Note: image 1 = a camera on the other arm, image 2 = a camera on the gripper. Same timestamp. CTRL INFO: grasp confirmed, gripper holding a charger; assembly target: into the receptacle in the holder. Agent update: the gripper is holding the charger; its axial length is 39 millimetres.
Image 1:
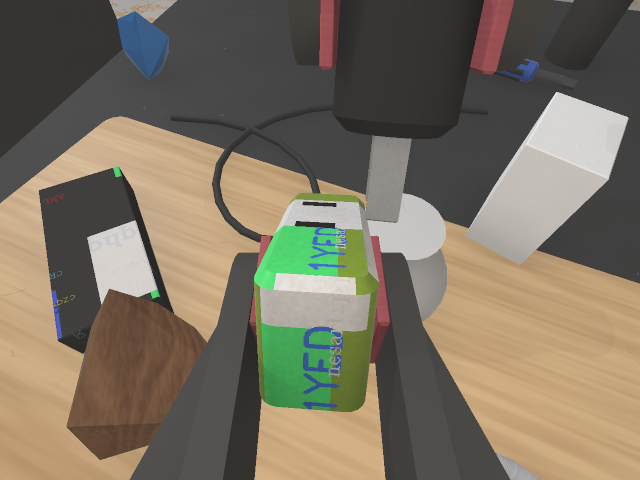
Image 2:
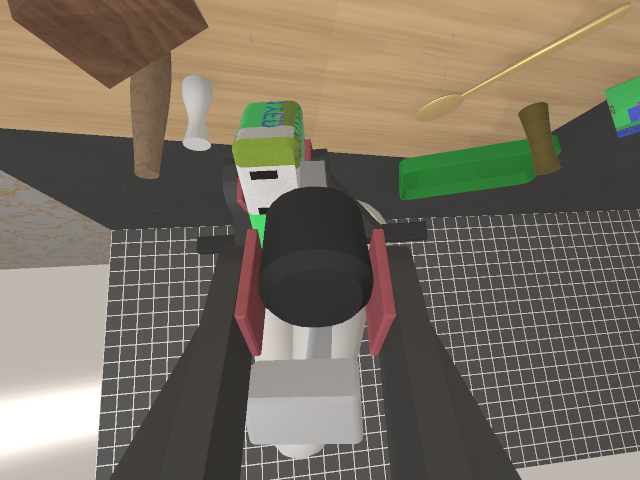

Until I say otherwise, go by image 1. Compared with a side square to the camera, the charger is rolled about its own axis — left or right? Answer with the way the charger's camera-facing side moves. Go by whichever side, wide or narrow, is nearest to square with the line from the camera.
Right

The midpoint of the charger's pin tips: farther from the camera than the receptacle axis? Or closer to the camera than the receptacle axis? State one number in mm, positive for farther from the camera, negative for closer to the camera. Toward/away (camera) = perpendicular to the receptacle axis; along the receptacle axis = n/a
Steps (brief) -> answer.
Image 1: tip at (379, 210), receptacle at (317, 213)
Image 2: tip at (312, 182), receptacle at (267, 193)
Let g be the gap along the axis, d the offset away from image 1's camera, and s the offset to the right in image 1
s ≈ 12.9 mm
In image 1 it looks 1.1 mm out along the axis: 0.94 g + 0.33 d - 0.03 s = 1.1
In image 2 it looks -5.3 mm out along the axis: 0.62 g - 0.76 d - 0.19 s = -5.3
Solving: g = 0.2 mm, d = 3.9 mm
Answer: 3.9

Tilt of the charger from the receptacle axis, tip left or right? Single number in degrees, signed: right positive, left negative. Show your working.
Tip at (379, 210)
30 mm back along its center line: (402, 49)
If it were straight, that would be at (397, 49)
The difference has a component of 4.7 px right
At about 5.74 px/mm, that's 4.7 / 5.74 = 0.8 mm
Its rear end leans asin(0.8 / 30) = 2° that way, so its tip points left
Answer: -2
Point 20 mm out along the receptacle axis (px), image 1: (320, 109)
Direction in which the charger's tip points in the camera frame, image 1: [-0.06, 0.91, 0.41]
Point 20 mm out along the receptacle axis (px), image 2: (259, 243)
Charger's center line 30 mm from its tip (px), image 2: (315, 264)
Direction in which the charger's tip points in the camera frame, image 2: [-0.04, -0.71, 0.70]
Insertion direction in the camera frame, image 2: [-0.01, -0.71, 0.71]
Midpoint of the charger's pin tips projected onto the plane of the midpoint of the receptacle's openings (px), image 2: (312, 181)
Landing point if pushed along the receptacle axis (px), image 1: (379, 211)

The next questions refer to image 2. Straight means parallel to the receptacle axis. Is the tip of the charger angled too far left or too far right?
Too far left

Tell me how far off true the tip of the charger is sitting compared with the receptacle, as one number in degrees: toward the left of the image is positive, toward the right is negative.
2°
